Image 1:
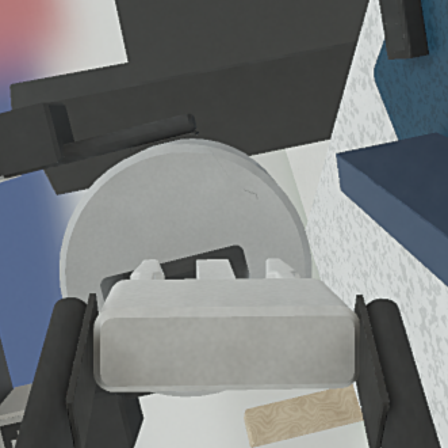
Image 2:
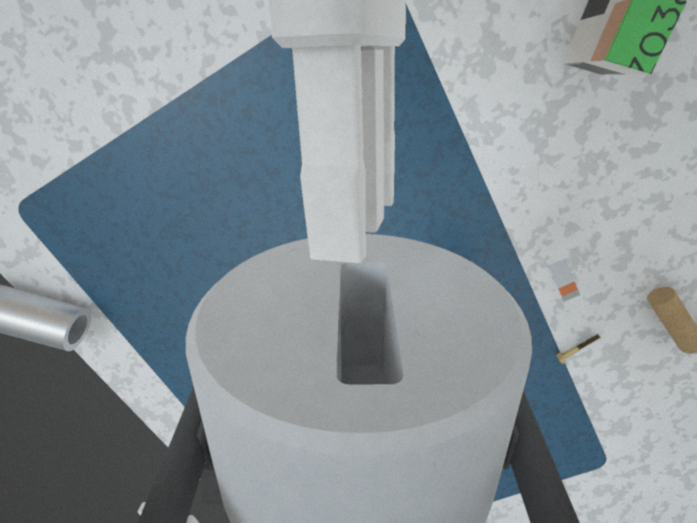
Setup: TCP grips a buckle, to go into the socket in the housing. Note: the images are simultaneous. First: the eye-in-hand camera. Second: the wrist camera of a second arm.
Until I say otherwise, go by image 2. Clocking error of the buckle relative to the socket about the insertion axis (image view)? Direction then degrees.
CW 14 deg
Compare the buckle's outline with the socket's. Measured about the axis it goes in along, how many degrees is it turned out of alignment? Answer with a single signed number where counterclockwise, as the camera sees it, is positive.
-14 degrees
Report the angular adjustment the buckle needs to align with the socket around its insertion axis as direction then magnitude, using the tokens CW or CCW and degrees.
CCW 14
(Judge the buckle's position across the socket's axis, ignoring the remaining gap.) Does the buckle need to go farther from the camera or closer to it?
Closer to the camera, by 8.6 mm.
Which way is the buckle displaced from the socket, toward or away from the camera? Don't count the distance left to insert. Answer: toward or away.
away
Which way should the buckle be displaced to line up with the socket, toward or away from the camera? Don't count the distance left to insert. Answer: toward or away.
toward
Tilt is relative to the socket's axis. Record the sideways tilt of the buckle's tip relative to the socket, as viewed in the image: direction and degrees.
Right, 2°
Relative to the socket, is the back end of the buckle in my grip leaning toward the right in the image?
No
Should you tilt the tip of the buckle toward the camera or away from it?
away
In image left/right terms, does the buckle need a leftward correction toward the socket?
No
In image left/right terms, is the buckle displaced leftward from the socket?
Yes
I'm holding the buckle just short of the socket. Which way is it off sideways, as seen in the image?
Left.
